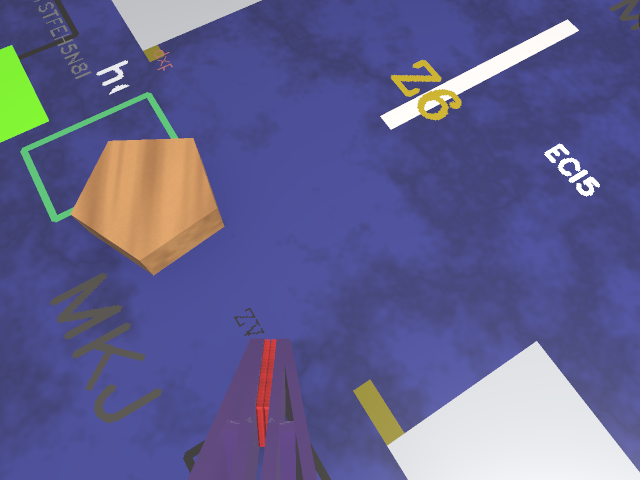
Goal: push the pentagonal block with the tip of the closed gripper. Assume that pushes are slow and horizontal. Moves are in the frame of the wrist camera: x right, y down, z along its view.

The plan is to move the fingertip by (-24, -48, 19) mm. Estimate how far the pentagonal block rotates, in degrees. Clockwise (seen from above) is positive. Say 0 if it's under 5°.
-40
